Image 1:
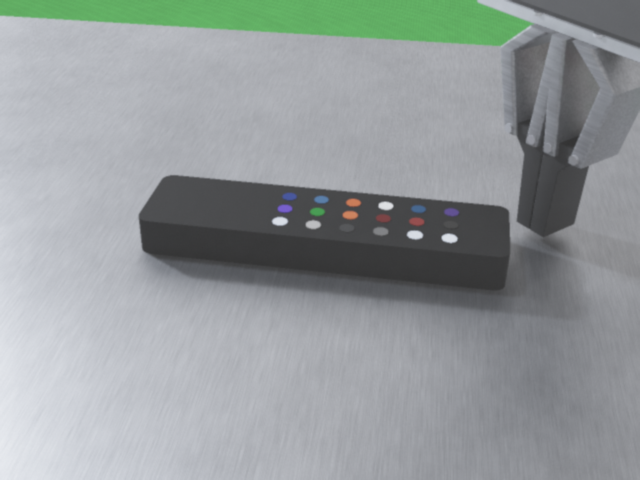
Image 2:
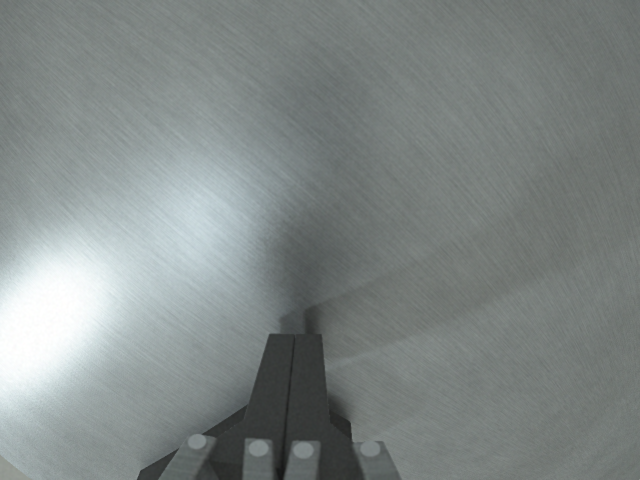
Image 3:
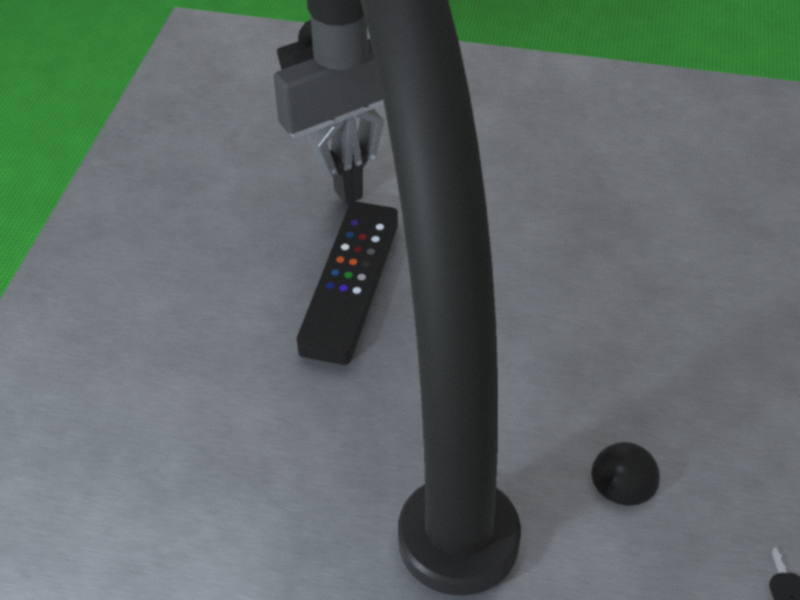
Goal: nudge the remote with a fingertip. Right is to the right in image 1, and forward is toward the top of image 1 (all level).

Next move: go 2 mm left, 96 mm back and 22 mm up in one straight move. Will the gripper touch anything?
No
